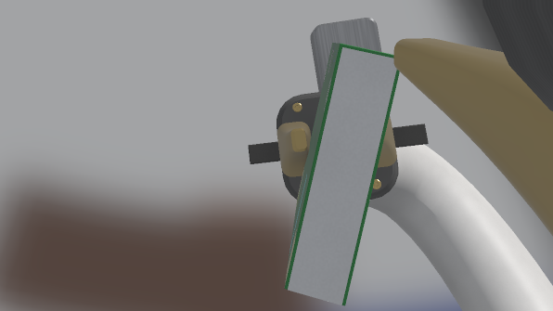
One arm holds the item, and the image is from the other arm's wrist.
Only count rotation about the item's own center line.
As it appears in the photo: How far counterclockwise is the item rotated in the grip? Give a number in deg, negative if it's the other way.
-20.9
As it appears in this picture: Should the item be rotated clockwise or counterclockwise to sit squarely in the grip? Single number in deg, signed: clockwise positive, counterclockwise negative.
-20.9
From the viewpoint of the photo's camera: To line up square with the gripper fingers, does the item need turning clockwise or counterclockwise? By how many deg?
Counterclockwise, 20.9 deg
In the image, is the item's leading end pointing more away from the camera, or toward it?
Toward
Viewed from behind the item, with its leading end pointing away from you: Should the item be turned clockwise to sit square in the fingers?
Yes
